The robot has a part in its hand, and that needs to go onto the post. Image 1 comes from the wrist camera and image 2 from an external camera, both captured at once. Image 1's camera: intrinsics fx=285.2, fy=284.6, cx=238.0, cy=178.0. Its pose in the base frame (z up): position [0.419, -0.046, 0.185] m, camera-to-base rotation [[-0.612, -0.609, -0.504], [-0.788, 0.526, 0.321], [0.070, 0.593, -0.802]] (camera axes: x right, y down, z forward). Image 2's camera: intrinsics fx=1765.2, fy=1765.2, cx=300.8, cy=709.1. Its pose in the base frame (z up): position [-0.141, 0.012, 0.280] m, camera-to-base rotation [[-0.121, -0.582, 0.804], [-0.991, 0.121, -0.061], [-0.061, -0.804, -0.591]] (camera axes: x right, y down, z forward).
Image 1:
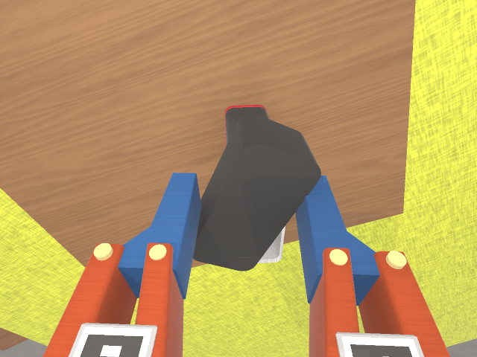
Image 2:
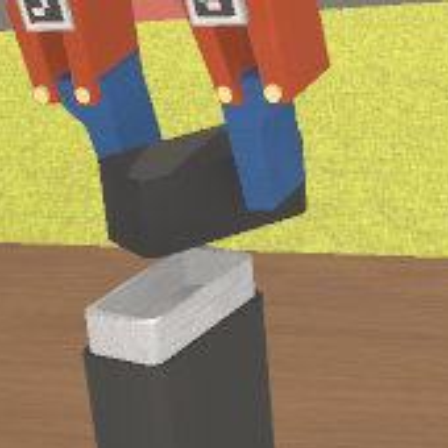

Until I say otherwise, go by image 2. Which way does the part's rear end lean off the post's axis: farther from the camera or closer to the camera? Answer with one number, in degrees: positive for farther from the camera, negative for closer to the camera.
+1.0
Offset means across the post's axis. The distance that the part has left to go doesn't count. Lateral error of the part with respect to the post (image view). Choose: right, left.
Right
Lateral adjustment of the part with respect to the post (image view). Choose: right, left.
Left
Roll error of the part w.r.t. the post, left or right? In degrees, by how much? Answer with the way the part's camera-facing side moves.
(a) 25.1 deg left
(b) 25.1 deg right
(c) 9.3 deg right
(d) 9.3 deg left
a
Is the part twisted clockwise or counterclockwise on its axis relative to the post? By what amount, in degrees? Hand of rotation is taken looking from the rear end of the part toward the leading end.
clockwise, 25.1 deg
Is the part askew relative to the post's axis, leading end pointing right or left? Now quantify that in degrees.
right, 0.3 deg
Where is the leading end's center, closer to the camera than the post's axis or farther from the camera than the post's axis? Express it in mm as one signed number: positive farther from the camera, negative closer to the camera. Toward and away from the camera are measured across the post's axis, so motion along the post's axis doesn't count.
+32.2
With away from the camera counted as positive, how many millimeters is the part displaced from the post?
32.2 mm
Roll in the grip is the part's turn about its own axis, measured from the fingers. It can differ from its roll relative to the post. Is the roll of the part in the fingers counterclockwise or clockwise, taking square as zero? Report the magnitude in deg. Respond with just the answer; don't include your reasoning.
clockwise, 24.6 deg
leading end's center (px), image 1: (245, 180)
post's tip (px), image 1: (261, 229)
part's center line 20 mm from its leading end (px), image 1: (249, 213)
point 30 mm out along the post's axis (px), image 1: (271, 283)
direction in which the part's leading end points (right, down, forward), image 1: [-0.06, -0.58, 0.81]
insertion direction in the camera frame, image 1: [-0.07, -0.59, 0.80]
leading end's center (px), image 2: (208, 224)
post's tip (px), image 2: (170, 282)
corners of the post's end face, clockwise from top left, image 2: (79, 312), (186, 242), (256, 253), (152, 326)
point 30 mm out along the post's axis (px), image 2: (158, 175)
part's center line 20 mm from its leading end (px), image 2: (201, 155)
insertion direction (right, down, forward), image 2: [0.06, 0.80, 0.59]
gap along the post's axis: 3.3 mm
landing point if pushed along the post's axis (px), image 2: (209, 235)
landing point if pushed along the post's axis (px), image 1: (244, 175)
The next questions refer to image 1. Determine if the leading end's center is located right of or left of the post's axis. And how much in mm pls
left, 3.6 mm
